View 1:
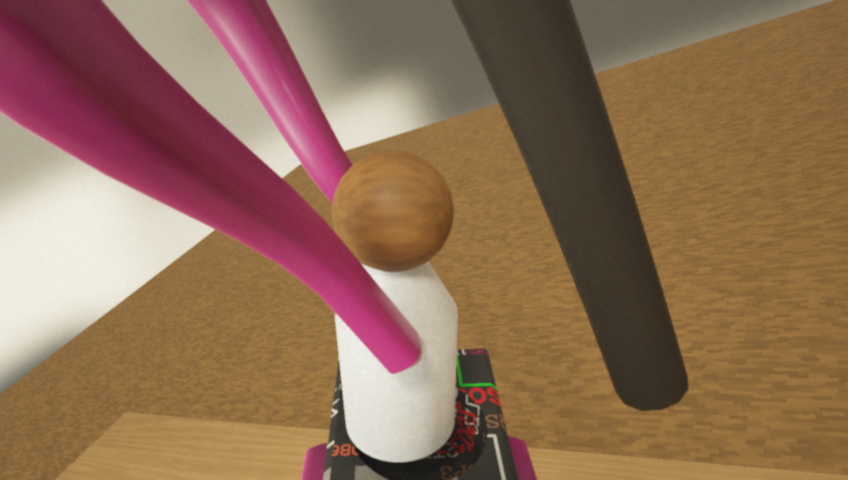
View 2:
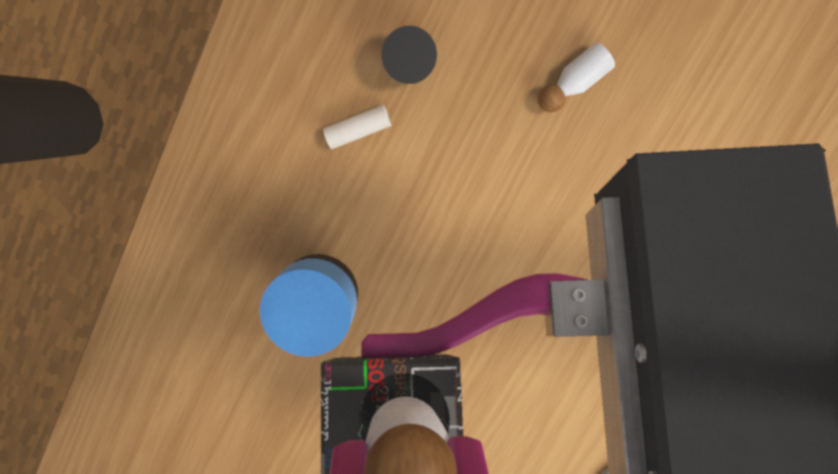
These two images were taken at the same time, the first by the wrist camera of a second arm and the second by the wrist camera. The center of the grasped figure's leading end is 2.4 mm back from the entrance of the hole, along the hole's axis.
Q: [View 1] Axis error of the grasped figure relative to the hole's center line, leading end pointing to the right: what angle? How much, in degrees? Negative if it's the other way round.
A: 0
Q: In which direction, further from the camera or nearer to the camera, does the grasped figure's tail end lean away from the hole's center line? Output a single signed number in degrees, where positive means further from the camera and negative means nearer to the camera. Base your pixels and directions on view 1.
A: 0
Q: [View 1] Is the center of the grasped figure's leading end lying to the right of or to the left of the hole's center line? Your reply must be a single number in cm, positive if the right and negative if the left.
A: -0.36
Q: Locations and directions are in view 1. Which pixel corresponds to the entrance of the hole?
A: x=419, y=426
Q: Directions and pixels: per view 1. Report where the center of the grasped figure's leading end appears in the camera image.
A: x=400, y=419
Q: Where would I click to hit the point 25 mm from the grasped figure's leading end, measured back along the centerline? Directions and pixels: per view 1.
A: x=396, y=311
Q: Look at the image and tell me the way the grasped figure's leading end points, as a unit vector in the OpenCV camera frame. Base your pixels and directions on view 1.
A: [0.01, 0.88, 0.48]
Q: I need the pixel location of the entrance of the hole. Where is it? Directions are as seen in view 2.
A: x=404, y=419
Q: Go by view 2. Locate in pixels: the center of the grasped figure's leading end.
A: x=405, y=434
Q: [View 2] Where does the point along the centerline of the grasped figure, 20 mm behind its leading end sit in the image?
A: x=407, y=448
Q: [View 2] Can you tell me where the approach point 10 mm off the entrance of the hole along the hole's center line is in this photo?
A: x=404, y=425
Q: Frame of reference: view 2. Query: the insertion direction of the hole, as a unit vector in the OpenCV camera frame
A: [-0.03, 0.18, 0.98]
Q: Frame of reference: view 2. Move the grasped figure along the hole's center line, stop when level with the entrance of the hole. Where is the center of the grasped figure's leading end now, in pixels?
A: x=405, y=433
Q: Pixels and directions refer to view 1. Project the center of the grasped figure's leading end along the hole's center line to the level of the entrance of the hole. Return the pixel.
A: x=400, y=428
